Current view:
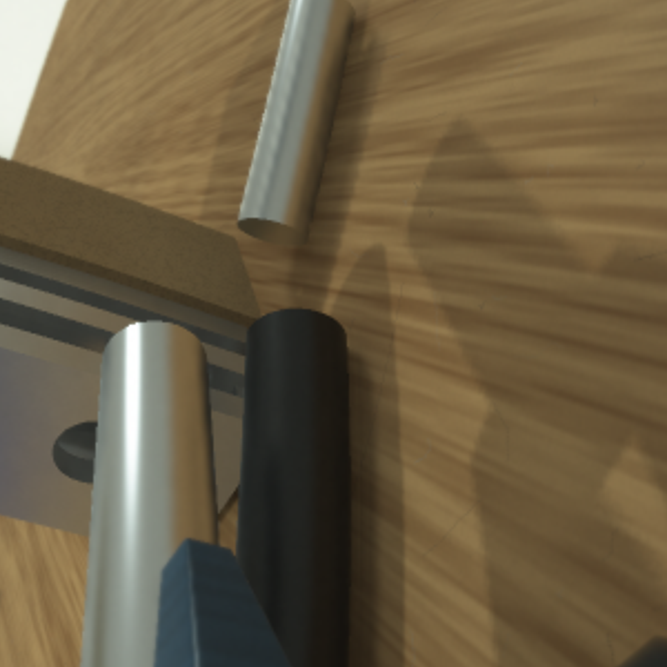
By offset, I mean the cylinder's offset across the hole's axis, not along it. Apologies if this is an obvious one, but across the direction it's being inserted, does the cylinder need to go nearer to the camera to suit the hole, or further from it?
further

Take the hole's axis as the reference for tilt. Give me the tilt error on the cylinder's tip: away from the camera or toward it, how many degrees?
Toward the camera, 4°

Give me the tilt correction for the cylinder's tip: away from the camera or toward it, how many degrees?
Away from the camera, 4°

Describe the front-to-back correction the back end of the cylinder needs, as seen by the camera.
Leaning toward the camera

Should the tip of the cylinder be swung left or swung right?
It should be swung left.

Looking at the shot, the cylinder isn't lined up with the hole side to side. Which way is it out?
Right

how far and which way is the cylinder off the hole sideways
12 mm right

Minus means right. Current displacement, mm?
-12 mm
